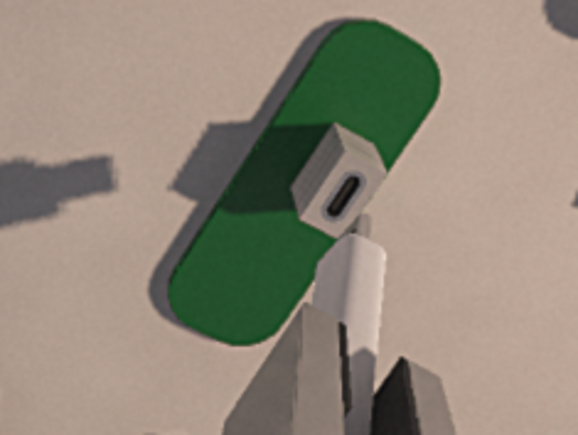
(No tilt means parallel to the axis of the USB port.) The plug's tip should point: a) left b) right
a
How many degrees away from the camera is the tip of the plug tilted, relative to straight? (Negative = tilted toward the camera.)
-11°
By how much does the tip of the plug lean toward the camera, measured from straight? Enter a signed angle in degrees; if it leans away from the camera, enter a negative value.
11°
